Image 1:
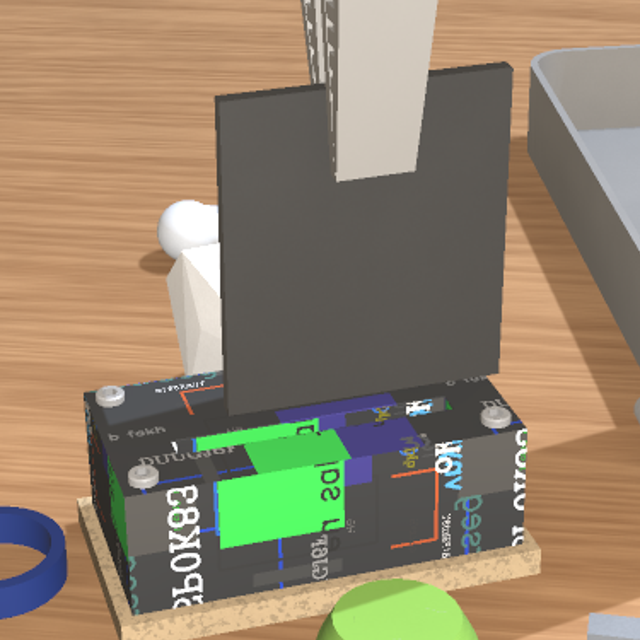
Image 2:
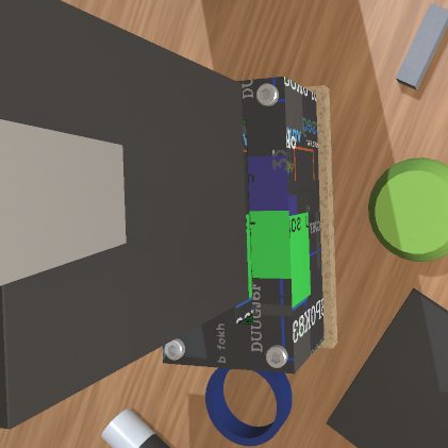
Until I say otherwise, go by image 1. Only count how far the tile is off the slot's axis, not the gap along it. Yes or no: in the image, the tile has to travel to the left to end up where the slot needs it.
Yes
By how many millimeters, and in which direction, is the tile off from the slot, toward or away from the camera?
1.8 mm toward the camera
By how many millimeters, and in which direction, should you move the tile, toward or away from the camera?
1.8 mm away from the camera
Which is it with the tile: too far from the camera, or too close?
Too close to the camera, 1.8 mm.
